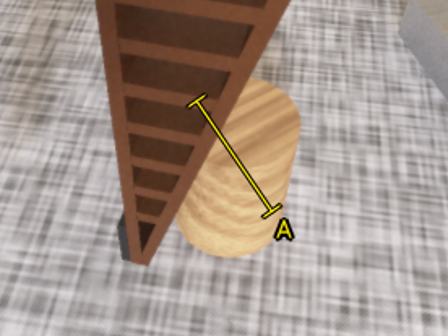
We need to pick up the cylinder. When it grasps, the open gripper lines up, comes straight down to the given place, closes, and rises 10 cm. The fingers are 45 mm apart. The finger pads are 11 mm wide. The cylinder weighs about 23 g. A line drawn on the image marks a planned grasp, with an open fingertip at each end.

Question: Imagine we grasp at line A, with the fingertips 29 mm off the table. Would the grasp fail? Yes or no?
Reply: No
